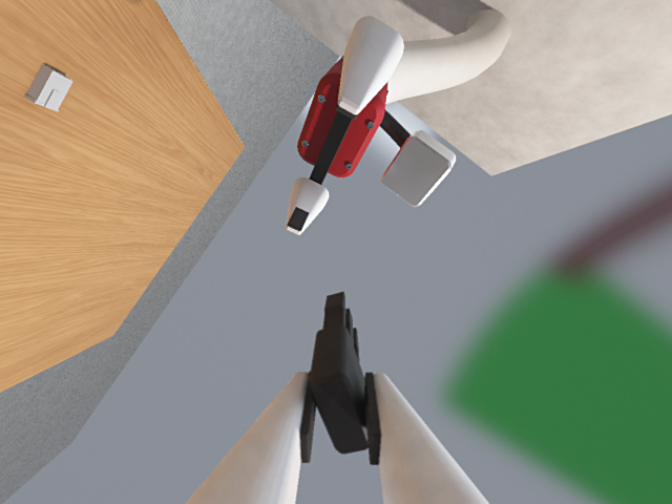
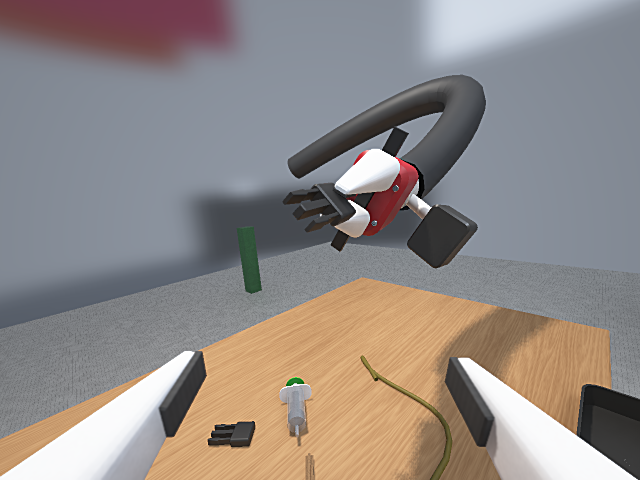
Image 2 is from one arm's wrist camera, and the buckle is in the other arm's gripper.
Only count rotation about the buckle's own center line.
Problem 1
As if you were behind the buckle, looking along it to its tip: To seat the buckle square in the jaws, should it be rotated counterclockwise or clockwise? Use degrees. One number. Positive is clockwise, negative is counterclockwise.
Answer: 17.7
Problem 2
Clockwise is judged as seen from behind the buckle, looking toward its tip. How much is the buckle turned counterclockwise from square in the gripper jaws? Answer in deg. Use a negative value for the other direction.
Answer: 17.7
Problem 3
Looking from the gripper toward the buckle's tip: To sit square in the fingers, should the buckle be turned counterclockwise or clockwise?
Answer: Clockwise
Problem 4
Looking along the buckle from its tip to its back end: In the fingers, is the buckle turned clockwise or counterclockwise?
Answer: Clockwise
